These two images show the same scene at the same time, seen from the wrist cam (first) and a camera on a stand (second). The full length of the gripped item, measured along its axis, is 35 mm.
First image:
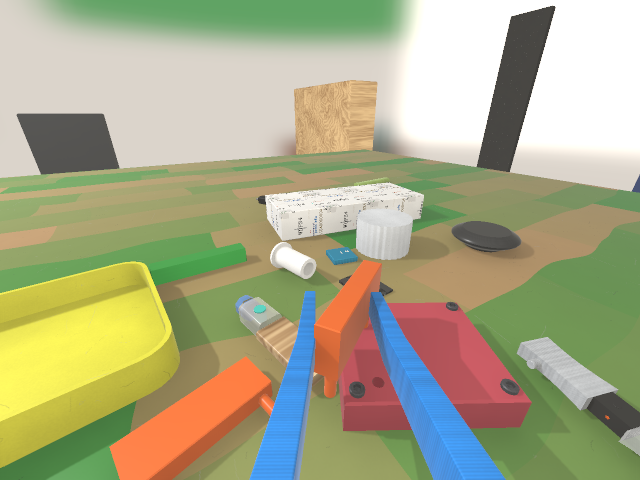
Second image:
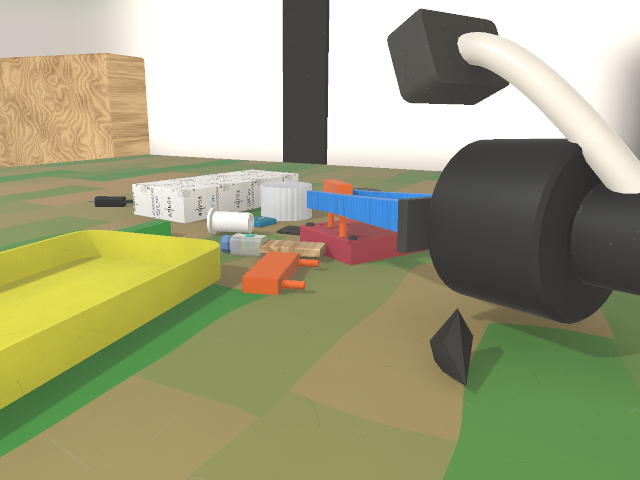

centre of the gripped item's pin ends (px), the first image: (349, 354)
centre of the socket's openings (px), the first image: (368, 341)
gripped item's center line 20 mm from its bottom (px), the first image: (352, 317)
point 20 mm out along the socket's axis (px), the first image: (371, 308)
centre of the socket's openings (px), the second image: (340, 230)
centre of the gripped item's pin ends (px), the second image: (336, 232)
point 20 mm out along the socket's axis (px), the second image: (341, 202)
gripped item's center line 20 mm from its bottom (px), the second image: (336, 203)
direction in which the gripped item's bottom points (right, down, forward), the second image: [0.00, 0.98, 0.17]
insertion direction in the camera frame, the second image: [-0.01, 0.97, 0.24]
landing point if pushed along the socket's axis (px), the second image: (336, 234)
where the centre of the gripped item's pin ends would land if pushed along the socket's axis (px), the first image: (349, 357)
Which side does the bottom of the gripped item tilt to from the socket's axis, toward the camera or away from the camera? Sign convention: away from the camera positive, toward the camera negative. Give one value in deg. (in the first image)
-4
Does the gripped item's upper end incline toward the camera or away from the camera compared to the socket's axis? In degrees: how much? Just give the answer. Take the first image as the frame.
away, 4 degrees
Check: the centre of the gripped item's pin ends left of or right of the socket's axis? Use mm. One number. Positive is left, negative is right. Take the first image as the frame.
8.3
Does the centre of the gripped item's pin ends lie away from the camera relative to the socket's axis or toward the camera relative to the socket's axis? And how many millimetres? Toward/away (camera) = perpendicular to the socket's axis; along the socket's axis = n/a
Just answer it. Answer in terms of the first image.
toward, 11.2 mm
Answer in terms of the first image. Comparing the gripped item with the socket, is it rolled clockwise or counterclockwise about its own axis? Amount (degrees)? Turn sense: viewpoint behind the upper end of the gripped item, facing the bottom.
clockwise, 26 degrees
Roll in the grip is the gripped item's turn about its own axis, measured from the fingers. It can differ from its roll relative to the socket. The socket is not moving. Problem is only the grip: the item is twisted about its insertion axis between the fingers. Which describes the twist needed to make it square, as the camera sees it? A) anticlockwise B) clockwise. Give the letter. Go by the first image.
A
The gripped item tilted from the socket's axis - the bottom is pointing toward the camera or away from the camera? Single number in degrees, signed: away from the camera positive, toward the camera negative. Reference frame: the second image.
-4
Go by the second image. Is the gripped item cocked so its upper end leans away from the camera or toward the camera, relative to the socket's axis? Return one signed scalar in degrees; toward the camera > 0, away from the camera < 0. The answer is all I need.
-4
